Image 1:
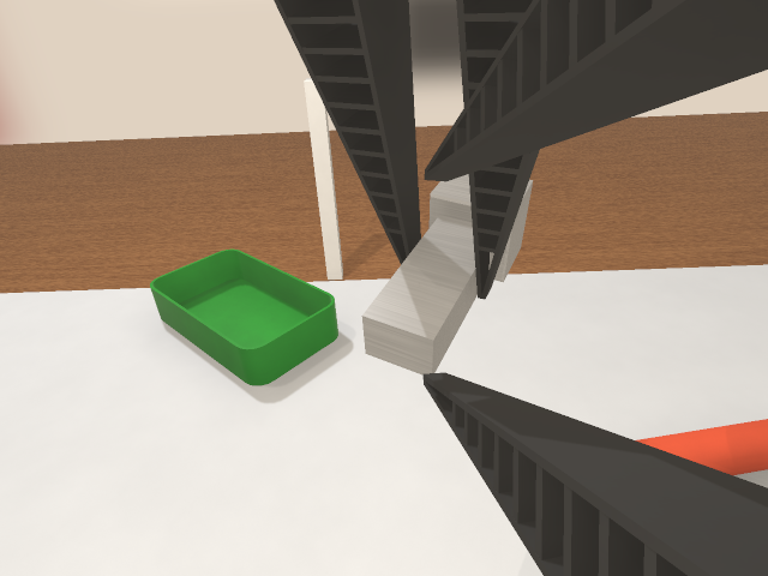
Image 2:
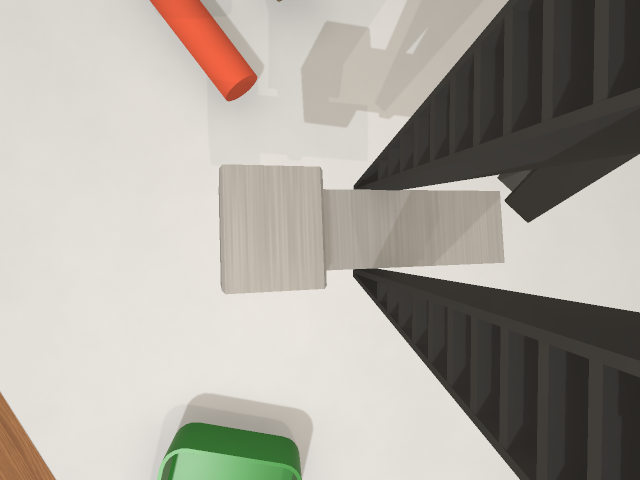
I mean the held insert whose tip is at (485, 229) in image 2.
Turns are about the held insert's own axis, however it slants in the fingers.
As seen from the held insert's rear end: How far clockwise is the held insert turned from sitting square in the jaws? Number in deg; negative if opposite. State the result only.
-5

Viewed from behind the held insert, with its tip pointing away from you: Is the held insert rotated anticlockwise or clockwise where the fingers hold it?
anticlockwise
